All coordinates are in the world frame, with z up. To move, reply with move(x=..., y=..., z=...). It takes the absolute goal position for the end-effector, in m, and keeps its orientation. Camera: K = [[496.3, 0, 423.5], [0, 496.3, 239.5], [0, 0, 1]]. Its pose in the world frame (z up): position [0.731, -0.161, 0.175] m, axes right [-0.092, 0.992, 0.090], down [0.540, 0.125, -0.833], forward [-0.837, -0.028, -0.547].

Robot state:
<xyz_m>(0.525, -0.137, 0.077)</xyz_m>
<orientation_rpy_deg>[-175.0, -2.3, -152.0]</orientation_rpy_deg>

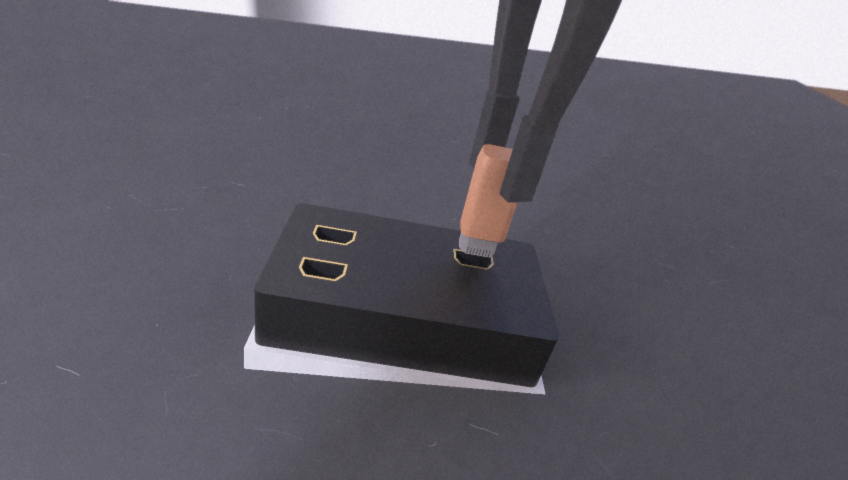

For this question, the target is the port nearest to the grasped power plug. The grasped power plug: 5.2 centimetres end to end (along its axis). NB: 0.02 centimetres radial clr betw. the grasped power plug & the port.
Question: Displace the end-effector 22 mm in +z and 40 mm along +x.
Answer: move(x=0.565, y=-0.137, z=0.099)

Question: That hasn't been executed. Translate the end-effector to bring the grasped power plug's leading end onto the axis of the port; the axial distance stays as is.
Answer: move(x=0.525, y=-0.137, z=0.077)
